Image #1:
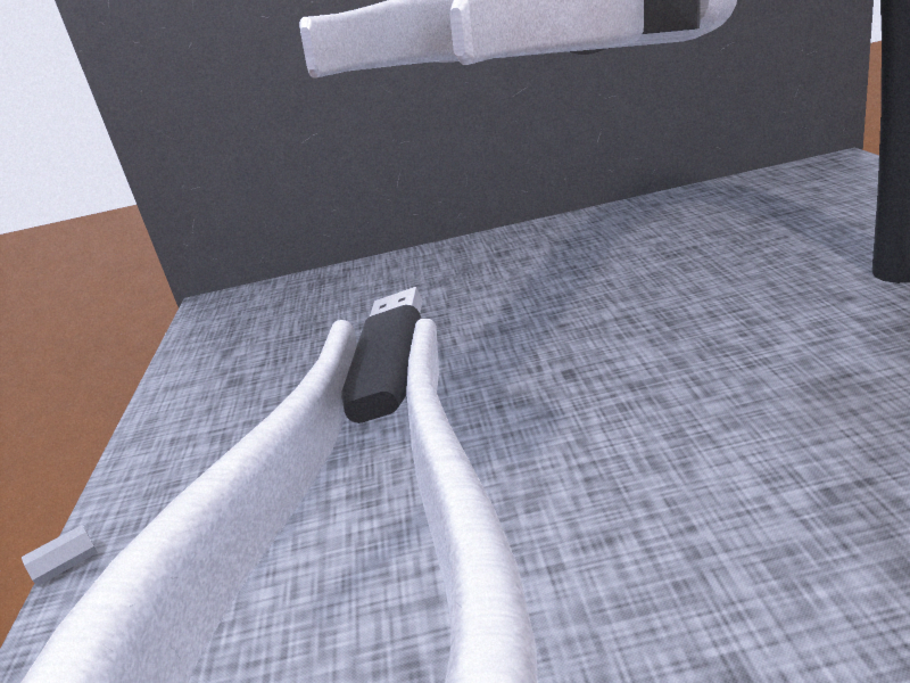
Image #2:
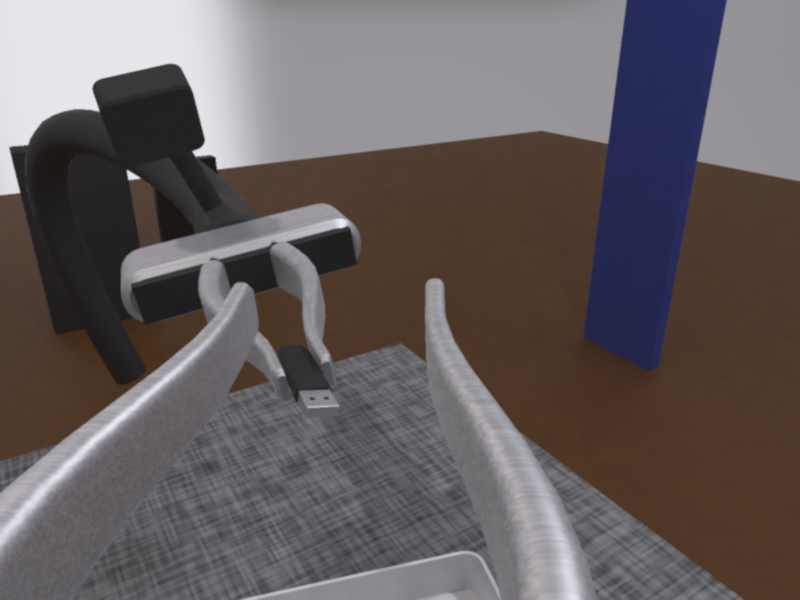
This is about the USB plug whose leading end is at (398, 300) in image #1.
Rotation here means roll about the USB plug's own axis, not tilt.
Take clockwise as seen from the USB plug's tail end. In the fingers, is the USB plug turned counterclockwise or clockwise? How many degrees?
19° counterclockwise
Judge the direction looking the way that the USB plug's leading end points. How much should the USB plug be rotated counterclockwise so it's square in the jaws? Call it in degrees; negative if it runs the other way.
-19
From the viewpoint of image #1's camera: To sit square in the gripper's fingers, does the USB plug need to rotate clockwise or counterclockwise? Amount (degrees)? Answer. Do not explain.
19° clockwise
